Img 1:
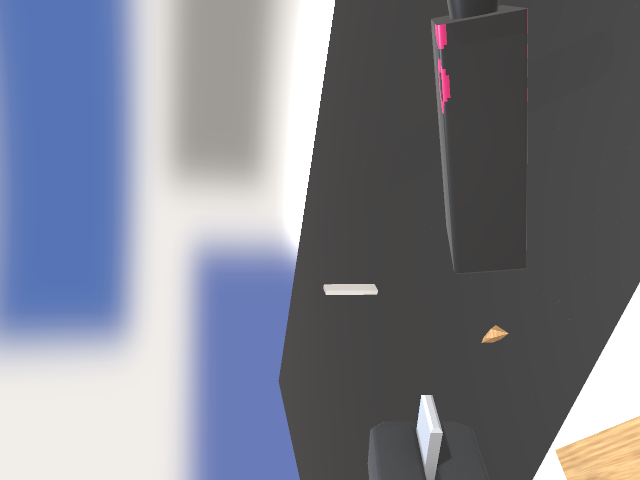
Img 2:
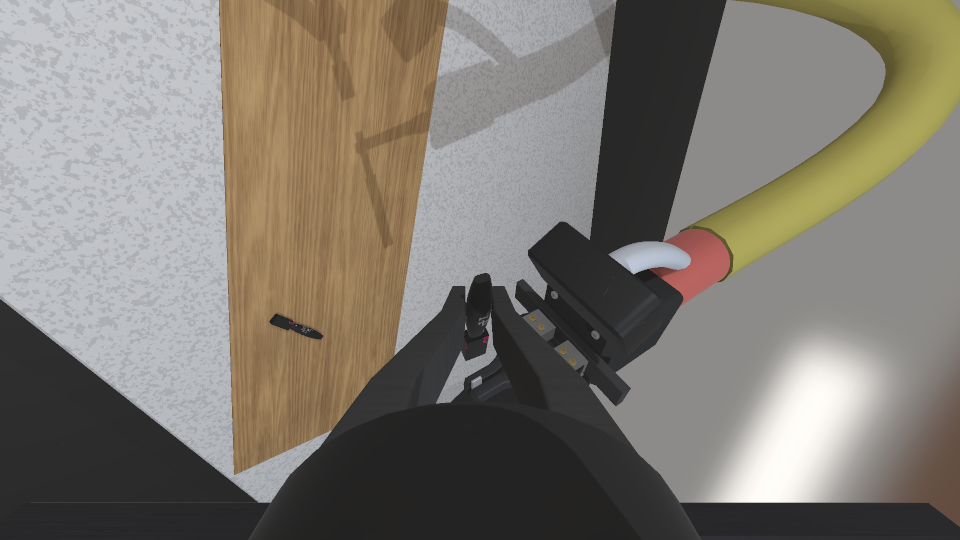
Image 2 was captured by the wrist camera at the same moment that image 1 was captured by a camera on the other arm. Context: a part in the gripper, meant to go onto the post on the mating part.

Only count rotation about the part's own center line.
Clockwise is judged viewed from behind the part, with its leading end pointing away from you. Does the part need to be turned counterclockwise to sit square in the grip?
No
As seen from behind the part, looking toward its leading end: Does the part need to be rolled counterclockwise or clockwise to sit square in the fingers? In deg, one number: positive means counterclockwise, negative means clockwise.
-23.2
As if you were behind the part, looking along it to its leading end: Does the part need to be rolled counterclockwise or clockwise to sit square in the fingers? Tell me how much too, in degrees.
23.2 degrees clockwise
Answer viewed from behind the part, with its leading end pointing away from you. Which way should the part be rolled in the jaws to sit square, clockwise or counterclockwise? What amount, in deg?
23.2 degrees clockwise
